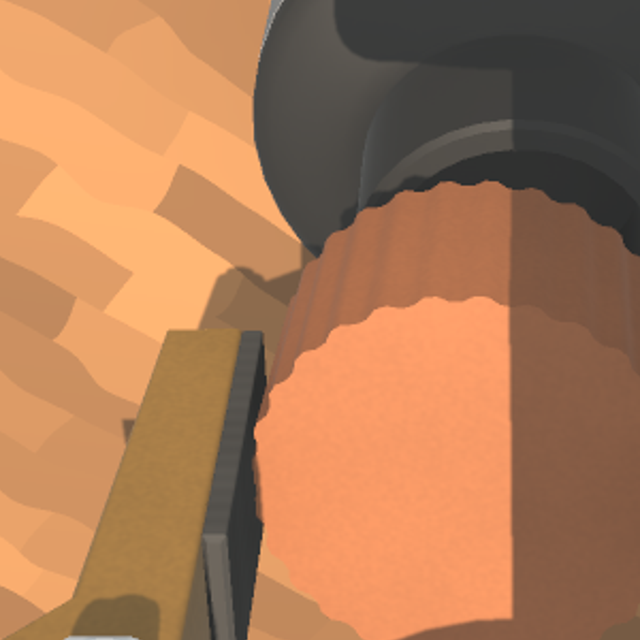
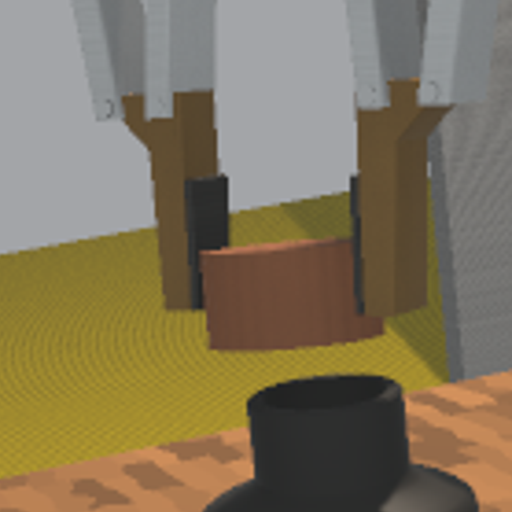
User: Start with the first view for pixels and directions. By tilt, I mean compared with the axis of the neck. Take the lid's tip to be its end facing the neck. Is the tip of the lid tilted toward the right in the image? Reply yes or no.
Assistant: yes
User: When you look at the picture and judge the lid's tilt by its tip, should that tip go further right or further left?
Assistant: The tip should go further left.
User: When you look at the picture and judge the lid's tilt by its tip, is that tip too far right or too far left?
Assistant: The tip is too far right.
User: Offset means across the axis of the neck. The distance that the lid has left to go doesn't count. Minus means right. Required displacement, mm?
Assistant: -4.6 mm
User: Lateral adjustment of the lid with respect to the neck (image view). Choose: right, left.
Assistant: Right
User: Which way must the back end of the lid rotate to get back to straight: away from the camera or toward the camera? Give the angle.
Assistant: Away from the camera, 6.8°
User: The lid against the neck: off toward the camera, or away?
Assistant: away
